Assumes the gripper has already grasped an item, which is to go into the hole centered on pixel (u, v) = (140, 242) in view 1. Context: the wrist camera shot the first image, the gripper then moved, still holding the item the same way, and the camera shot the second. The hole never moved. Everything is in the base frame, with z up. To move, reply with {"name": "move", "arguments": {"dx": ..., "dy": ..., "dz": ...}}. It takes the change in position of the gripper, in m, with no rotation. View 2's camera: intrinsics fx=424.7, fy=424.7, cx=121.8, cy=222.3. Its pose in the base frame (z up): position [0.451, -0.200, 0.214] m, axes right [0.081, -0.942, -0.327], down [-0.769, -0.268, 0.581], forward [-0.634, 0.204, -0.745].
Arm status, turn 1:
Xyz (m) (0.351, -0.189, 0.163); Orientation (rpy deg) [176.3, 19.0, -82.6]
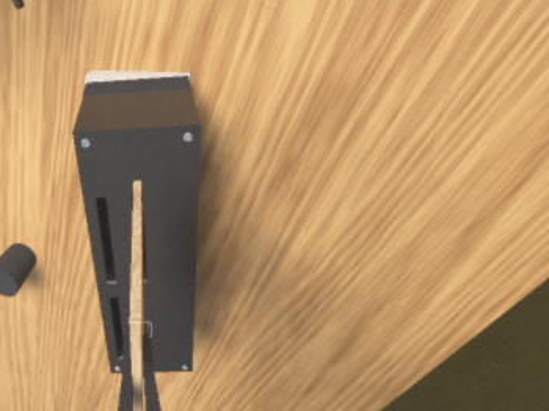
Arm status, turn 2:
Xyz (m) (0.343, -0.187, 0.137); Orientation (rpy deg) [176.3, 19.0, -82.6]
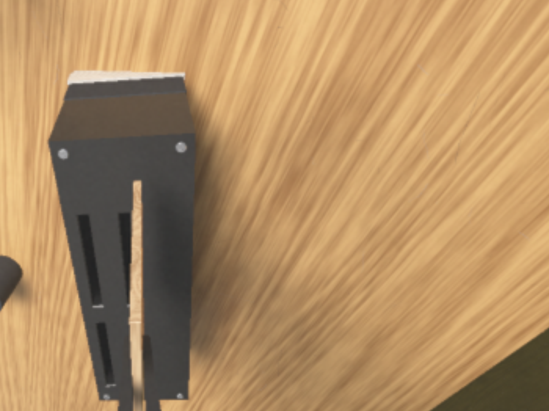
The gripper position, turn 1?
(0.351, -0.189, 0.163)
